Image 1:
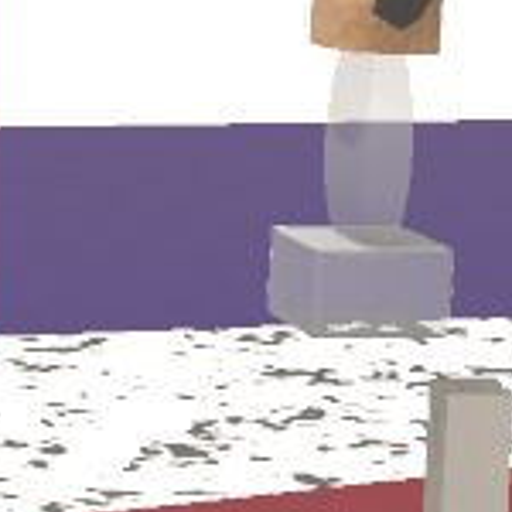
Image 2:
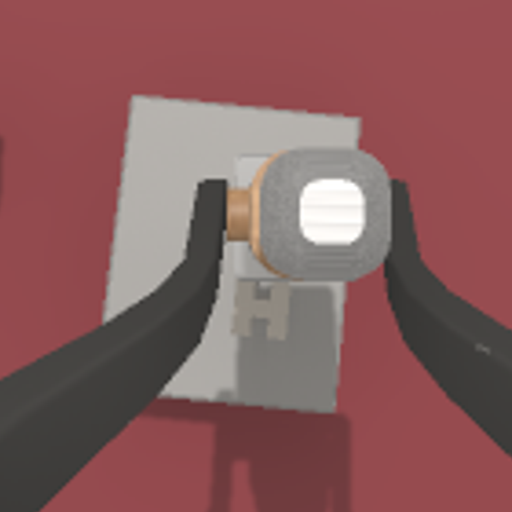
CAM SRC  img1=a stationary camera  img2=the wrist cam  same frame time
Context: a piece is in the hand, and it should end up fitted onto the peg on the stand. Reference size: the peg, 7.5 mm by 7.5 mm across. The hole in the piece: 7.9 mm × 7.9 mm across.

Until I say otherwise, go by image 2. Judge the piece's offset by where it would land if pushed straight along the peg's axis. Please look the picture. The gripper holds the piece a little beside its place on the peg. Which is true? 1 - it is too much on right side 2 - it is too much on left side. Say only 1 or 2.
1
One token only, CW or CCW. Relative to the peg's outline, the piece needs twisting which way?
CW
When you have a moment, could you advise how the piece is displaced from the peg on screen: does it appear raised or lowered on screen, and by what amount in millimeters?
Raised, 12 mm
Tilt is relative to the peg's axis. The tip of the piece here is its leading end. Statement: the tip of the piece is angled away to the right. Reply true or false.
false
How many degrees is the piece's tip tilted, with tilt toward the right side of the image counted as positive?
-2°
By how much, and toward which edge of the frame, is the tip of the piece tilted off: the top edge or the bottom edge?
2° toward the top edge
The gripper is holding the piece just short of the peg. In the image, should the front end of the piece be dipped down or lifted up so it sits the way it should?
down
